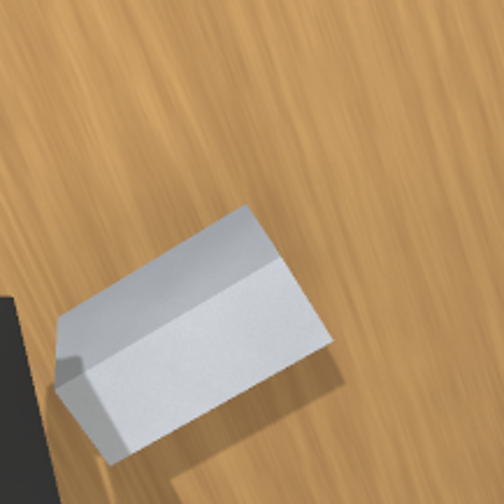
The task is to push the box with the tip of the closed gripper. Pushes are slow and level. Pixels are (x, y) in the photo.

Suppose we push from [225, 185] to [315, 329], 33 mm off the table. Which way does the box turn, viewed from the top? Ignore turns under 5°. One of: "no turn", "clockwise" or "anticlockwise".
clockwise
